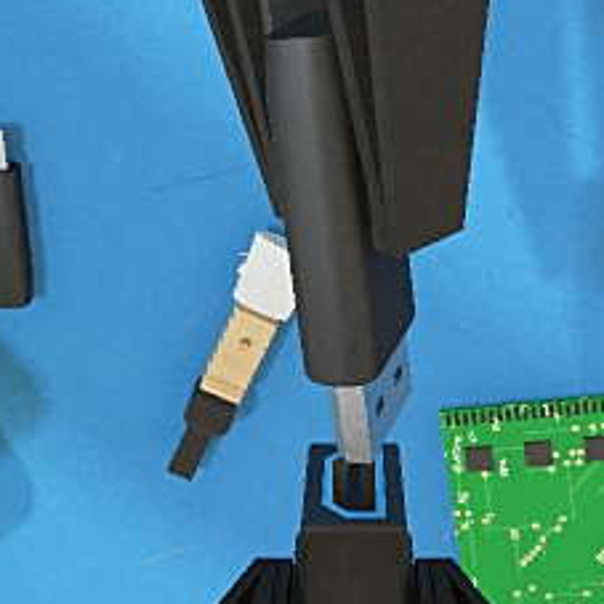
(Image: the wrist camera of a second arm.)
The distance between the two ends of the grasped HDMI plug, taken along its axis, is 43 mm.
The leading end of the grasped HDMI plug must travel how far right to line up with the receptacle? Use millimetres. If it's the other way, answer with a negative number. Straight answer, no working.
-2.0

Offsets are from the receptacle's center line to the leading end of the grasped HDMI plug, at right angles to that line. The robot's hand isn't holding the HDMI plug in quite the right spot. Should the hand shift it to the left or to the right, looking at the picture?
It should shift it to the left.

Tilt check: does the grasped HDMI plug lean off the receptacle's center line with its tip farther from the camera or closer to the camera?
Farther

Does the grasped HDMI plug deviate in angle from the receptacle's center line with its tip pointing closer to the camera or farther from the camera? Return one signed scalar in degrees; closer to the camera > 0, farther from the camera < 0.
-7

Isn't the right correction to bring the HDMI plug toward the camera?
No

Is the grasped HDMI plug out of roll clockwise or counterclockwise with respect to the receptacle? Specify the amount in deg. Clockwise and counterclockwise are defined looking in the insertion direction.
Clockwise, 20°

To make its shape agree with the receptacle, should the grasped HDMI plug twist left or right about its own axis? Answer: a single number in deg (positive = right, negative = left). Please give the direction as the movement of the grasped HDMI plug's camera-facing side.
+20
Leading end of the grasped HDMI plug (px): [373, 425]
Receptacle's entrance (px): [353, 480]
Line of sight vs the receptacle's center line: 64°
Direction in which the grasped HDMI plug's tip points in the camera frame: [0.12, 0.96, 0.24]
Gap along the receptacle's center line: 8.4 mm
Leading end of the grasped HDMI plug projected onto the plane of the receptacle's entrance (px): [372, 502]
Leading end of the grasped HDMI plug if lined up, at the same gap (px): [353, 406]
